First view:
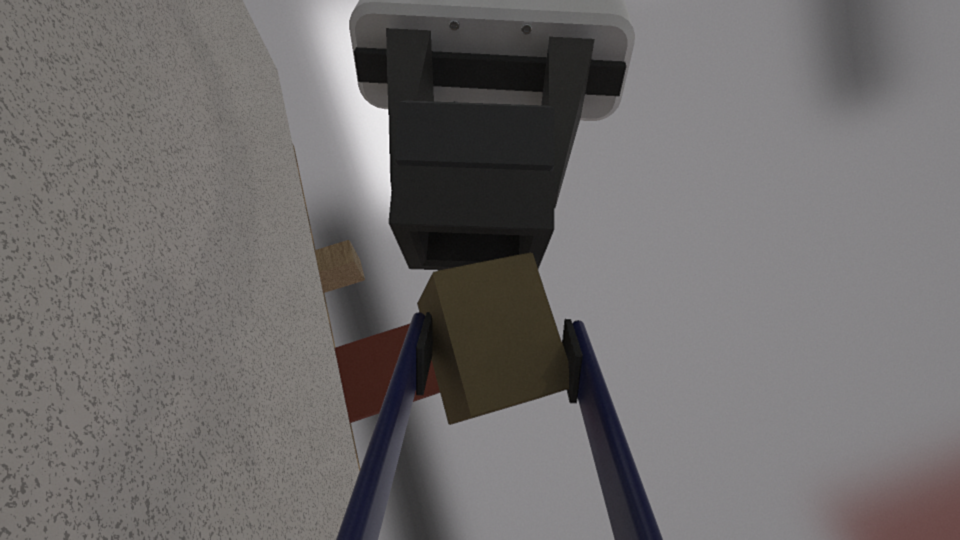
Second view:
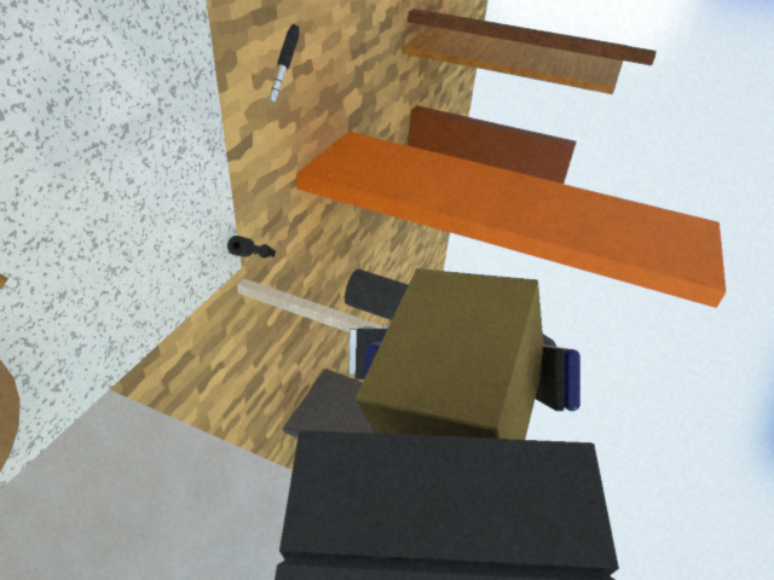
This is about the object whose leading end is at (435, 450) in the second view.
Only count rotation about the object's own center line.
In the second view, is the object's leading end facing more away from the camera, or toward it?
Toward

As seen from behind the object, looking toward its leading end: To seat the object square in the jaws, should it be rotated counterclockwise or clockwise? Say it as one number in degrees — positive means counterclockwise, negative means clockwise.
+15

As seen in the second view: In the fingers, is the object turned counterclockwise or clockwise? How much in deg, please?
Counterclockwise, 15°

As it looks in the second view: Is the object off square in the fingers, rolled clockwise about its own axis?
No
